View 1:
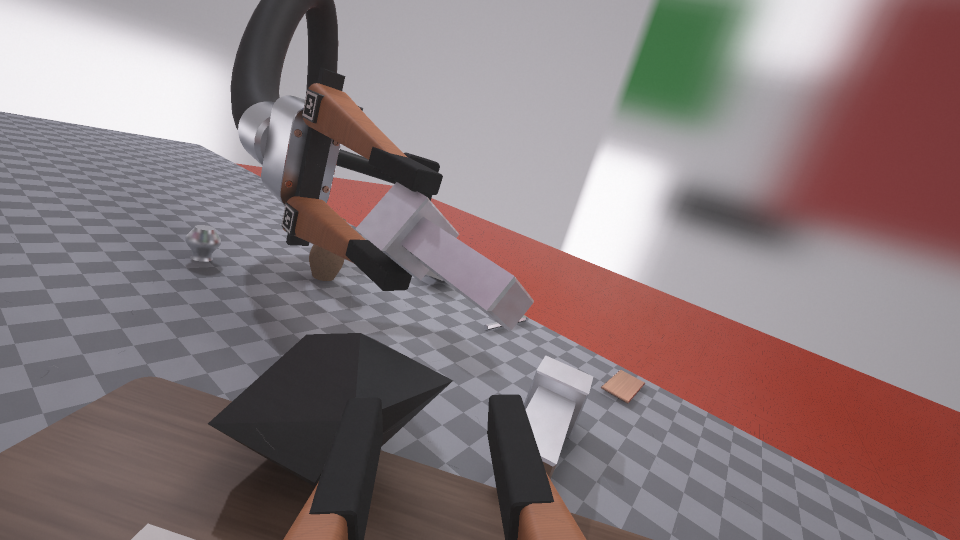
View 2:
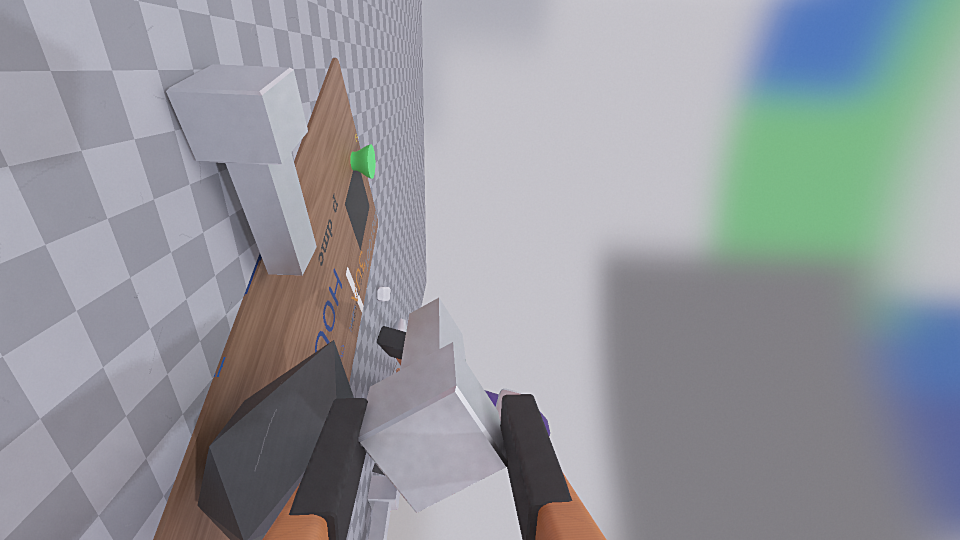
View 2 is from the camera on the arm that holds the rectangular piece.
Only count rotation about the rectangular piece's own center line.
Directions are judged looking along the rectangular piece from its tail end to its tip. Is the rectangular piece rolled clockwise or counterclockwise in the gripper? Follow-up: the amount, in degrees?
31 deg counterclockwise
